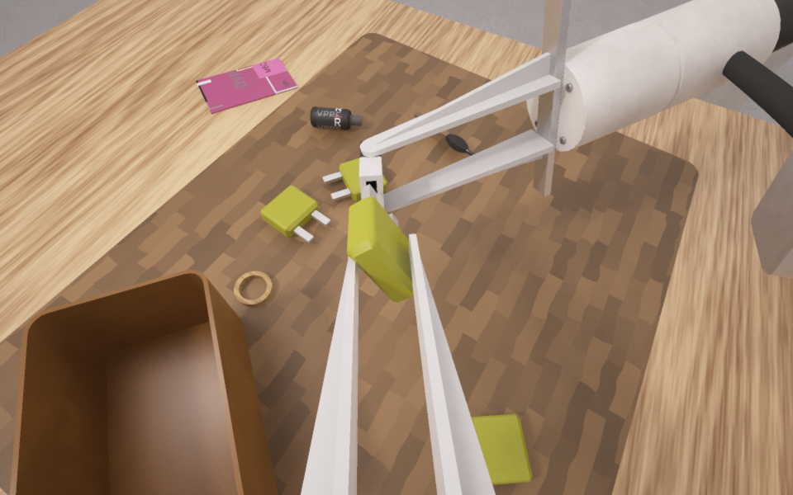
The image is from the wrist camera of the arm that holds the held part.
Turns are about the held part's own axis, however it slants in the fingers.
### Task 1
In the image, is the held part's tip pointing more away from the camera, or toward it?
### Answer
away

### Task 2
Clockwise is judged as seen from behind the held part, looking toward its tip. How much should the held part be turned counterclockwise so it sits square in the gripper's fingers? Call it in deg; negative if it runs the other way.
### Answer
-29.8

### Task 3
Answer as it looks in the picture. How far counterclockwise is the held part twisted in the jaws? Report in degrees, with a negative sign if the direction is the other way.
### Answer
29.8

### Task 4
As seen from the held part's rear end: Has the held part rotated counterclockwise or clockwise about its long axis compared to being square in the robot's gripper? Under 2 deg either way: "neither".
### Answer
counterclockwise
